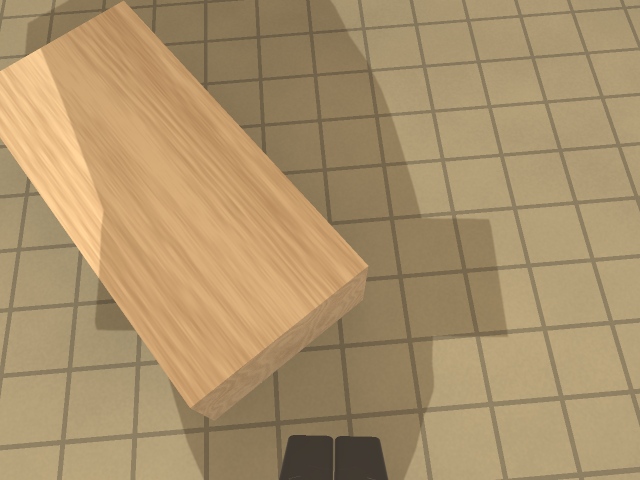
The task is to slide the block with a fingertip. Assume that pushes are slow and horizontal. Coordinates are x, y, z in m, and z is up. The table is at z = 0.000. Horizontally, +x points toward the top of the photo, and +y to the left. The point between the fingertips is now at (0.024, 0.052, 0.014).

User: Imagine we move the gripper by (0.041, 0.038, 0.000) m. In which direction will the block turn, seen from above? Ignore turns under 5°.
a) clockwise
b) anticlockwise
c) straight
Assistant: a

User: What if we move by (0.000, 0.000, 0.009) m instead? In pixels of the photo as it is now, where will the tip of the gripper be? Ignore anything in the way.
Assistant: (333, 476)

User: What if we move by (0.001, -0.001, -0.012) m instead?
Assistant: (337, 474)
